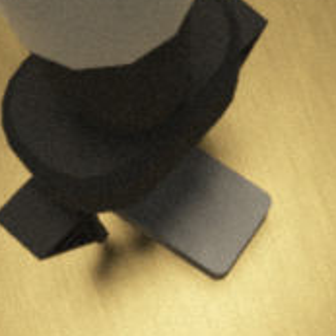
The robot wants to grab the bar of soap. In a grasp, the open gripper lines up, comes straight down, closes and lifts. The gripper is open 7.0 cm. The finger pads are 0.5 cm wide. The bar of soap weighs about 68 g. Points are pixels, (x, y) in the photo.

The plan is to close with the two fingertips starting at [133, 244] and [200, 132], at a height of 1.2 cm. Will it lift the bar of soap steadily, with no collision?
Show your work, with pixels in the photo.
Way in: clear.
The fingers overlap it by 1.1 cm from their tips.
Width at the pads: 4.9 cm
Once gripped, the pads press on it about 5° from head-on.
Weight: about 68 g
Center of mass: [187, 202], 1.3 cm horizontally from the middle of where it's gripped
The pads can hold that.
Answer: Yes.
